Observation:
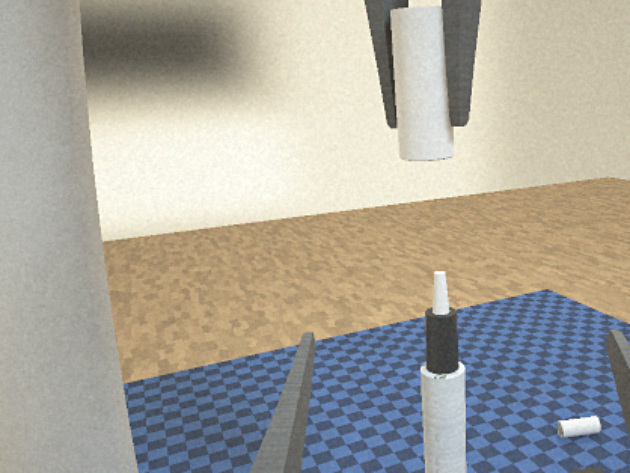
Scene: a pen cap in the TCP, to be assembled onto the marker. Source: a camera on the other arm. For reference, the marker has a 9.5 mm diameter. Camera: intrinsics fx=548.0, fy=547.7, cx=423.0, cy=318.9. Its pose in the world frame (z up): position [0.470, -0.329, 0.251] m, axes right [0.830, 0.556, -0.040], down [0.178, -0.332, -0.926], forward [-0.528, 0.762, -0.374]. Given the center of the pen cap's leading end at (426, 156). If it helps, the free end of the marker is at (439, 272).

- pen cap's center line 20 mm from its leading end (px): (423, 63)
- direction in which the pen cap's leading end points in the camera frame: [0.04, 0.90, 0.43]
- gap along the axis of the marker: 30.0 mm
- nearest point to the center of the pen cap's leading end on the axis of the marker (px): (436, 154)
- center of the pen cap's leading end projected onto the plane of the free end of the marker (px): (431, 277)
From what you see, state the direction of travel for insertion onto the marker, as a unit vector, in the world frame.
[0.00, 0.00, -1.00]
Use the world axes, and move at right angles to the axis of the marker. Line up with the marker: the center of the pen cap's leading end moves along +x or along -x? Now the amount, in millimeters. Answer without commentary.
0.4 mm -x
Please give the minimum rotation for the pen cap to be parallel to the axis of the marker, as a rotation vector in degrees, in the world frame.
[-3, -2, 0]
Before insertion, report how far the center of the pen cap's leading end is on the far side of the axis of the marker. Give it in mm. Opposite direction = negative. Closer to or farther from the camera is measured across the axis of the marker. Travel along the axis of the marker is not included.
-4.3
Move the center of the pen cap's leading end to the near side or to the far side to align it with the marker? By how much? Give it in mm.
4.3 mm to the far side
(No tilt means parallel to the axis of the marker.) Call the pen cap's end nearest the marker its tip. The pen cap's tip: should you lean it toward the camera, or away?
toward
